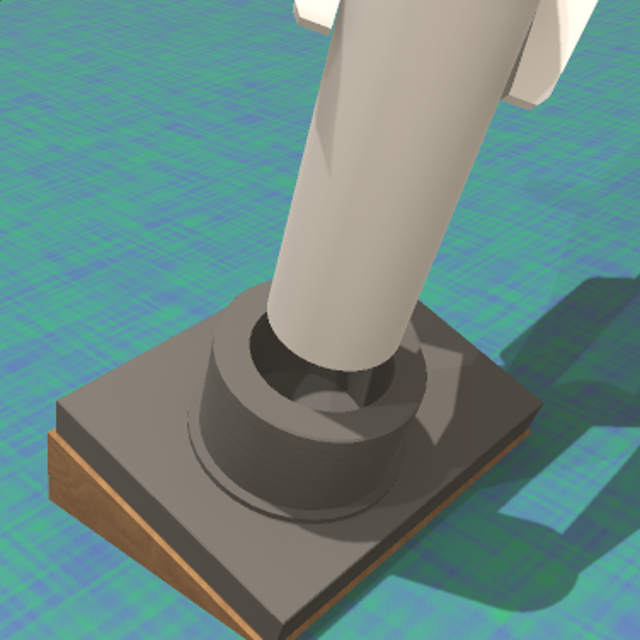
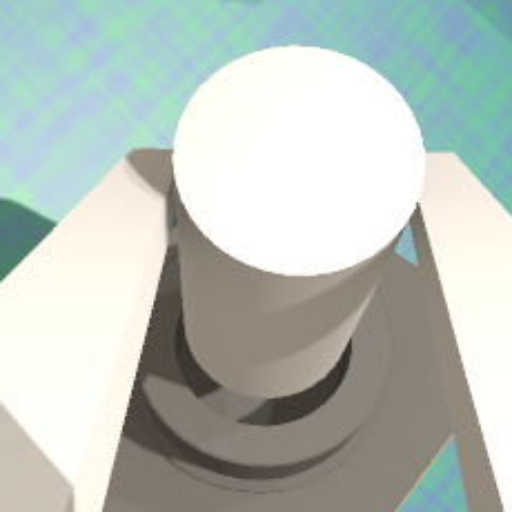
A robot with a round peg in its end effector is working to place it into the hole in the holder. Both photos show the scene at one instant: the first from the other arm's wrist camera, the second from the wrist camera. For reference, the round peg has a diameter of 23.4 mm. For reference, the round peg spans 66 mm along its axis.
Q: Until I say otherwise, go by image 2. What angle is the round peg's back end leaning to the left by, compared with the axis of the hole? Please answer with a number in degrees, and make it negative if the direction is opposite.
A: 0
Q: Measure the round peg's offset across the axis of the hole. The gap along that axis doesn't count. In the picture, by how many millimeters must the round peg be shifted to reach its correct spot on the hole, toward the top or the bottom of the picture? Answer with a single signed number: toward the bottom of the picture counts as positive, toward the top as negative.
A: +1.1 mm
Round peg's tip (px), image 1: (335, 318)
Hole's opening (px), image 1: (323, 353)
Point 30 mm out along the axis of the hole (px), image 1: (365, 222)
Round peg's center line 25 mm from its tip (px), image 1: (373, 200)
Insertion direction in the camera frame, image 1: [-0.26, 0.58, 0.77]
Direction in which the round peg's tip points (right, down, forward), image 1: [-0.26, 0.58, 0.77]
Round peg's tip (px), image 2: (266, 320)
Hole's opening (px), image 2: (263, 342)
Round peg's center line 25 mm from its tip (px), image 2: (276, 274)
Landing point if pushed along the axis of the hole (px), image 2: (263, 335)
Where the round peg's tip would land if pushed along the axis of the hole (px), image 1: (322, 357)
